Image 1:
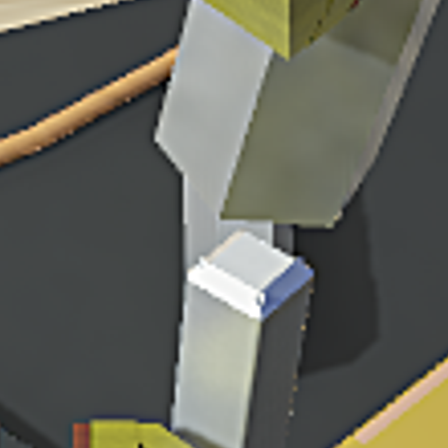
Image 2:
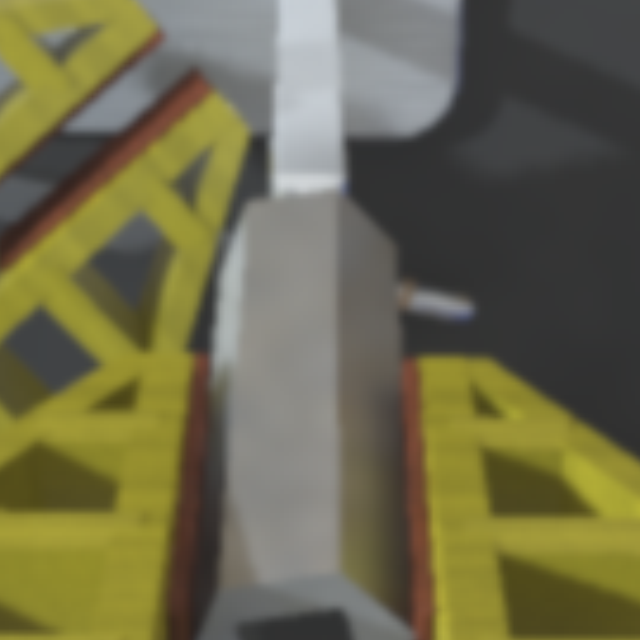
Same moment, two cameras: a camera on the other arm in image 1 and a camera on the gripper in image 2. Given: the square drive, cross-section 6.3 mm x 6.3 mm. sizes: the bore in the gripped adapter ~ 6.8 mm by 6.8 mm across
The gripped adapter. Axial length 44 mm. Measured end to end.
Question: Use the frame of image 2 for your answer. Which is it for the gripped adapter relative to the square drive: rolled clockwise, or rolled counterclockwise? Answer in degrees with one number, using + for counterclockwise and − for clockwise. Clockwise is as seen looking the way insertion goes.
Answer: +13
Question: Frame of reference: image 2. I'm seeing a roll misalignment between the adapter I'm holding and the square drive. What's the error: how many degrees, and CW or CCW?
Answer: 13° CCW
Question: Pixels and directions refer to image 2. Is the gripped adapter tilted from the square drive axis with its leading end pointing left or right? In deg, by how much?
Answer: 1° right
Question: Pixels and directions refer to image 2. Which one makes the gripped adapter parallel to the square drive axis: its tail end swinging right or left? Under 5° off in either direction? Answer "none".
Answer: none
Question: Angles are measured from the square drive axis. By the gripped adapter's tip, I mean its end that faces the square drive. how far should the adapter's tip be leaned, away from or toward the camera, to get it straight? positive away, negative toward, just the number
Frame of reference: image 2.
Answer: +9°
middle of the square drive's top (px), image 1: (252, 261)
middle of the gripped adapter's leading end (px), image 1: (265, 151)
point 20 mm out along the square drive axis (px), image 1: (286, 12)
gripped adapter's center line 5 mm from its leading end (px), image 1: (284, 95)
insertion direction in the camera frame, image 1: [-0.06, 0.68, 0.73]
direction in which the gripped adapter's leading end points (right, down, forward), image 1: [-0.18, 0.59, 0.79]
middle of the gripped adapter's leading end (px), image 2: (308, 256)
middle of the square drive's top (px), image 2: (308, 214)
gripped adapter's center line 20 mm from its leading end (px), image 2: (305, 407)
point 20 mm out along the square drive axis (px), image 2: (309, 313)
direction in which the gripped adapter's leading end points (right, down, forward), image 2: [-0.04, -0.56, 0.83]
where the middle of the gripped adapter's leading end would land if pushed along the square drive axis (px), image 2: (307, 213)
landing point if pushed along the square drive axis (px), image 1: (250, 261)
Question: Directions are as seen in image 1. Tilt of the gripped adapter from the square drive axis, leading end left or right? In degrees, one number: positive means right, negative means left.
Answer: -8
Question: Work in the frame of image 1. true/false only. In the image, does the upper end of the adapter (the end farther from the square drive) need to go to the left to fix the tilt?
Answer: true
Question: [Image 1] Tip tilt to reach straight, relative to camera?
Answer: 5° toward the camera.
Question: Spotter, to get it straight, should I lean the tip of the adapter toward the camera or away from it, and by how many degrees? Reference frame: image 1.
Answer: Toward the camera, 5°
